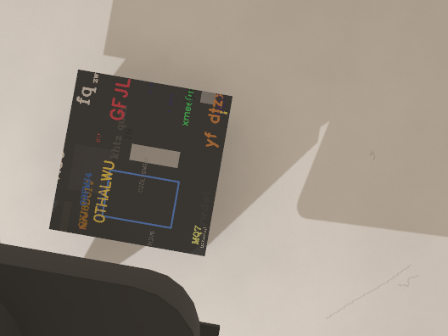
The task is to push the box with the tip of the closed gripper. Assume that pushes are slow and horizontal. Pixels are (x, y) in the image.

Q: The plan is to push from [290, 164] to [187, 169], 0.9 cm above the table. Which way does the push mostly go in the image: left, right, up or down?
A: left

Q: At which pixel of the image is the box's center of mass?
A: [146, 167]

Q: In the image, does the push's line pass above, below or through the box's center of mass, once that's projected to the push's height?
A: Through it

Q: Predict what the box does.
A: It slides along with almost no turn.
